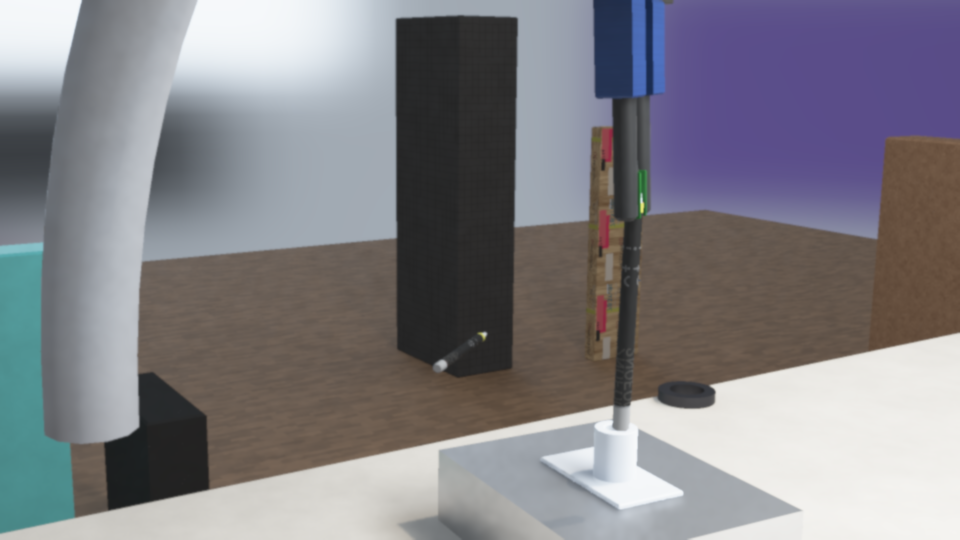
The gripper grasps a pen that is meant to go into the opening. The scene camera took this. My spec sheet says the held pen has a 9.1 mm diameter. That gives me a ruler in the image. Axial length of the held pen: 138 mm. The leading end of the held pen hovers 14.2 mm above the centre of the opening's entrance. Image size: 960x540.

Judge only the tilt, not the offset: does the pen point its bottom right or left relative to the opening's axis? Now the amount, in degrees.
left, 1°

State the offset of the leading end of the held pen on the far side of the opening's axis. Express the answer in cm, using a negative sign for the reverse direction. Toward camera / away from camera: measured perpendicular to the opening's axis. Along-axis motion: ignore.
-4.43

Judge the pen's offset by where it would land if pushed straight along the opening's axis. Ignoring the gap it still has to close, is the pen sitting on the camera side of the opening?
Yes

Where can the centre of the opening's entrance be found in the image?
[615, 427]

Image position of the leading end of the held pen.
[620, 429]

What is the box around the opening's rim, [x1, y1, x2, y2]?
[604, 423, 627, 430]

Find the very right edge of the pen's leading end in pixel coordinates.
[627, 429]

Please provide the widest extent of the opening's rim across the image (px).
23 px

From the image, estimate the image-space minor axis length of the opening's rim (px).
7 px

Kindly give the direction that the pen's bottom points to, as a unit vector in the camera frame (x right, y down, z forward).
[-0.03, 0.98, 0.19]

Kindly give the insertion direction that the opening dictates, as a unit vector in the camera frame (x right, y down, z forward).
[-0.01, 0.98, 0.19]

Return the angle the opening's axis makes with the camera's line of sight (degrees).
71°

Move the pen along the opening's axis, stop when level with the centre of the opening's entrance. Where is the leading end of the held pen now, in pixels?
[619, 455]
